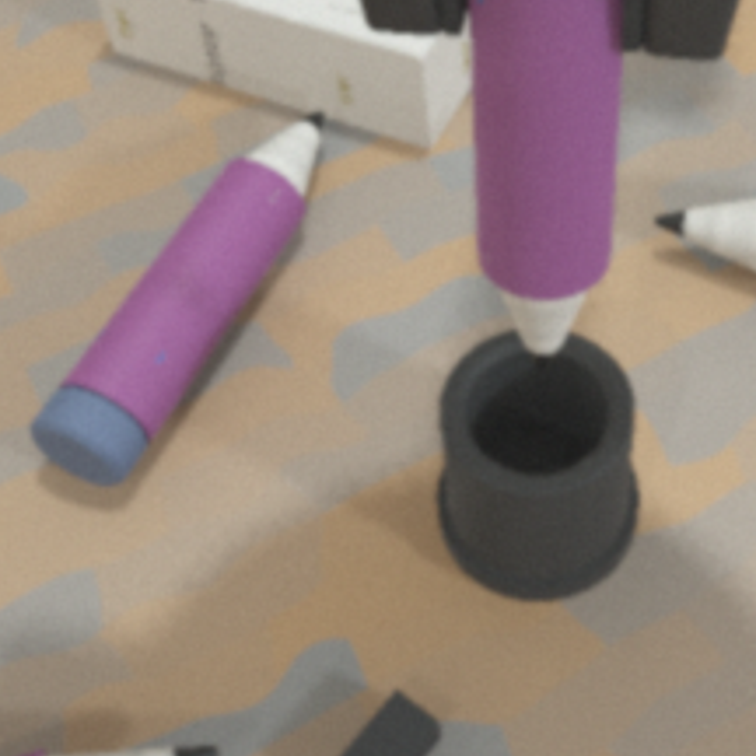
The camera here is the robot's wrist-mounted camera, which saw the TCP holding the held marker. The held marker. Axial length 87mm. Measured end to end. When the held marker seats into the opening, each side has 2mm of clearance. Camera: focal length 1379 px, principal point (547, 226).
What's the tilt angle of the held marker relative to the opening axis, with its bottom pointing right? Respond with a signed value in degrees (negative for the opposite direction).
-1
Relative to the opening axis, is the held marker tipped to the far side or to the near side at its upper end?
far side
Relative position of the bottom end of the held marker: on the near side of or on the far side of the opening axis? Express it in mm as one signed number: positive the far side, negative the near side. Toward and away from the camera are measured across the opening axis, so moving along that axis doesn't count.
-1
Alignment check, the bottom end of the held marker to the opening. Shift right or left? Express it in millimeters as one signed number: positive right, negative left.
-1
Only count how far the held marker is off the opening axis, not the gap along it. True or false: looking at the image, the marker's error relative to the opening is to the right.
True
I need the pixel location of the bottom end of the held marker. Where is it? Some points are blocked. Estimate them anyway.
(542, 366)
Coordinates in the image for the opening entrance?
(537, 405)
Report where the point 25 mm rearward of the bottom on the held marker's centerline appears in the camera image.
(544, 241)
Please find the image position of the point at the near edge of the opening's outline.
(537, 469)
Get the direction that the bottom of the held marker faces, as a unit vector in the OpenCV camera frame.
[-0.01, 0.73, 0.68]
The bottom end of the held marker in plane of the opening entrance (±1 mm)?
no
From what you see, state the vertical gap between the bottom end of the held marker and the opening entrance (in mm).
11 mm
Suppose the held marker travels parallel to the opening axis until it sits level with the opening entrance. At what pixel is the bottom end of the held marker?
(542, 408)
